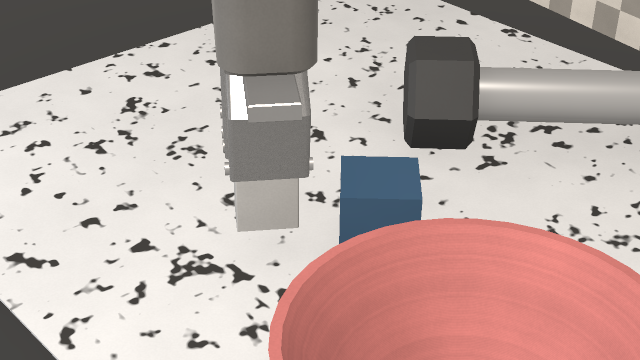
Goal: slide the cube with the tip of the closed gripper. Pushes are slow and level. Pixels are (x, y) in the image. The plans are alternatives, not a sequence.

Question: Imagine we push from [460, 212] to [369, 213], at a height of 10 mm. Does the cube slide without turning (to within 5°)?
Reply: No

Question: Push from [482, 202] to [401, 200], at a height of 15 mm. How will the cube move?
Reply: It slides, and turns counterclockwise by about 10° (seen from above).

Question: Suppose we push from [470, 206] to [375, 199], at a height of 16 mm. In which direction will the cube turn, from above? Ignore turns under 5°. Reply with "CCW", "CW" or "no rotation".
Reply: CCW

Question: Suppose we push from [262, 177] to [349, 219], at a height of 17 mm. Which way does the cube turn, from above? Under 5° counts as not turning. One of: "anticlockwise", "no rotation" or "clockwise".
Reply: anticlockwise

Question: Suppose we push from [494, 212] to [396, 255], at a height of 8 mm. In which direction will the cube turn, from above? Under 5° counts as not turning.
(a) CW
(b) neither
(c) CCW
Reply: a
